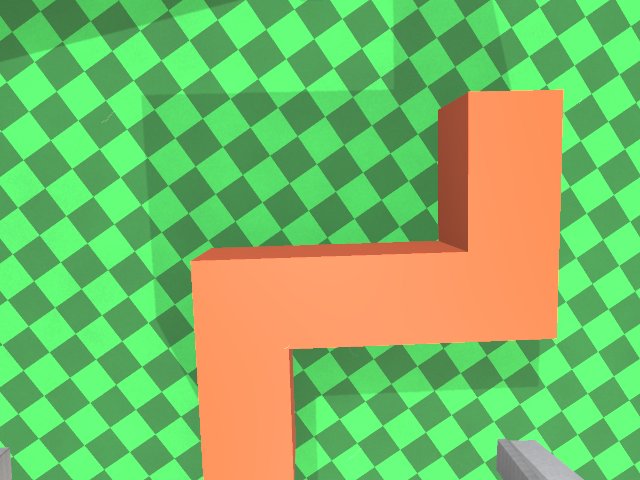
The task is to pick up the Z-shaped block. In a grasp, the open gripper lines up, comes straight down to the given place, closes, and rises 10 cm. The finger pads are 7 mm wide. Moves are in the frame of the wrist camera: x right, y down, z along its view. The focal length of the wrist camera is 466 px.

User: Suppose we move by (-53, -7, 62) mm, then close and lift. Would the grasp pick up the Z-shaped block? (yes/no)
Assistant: no

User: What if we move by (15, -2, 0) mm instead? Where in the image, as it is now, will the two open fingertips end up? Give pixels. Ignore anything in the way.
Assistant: (82, 454) and (563, 446)

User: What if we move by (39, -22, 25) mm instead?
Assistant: (217, 338) and (602, 334)
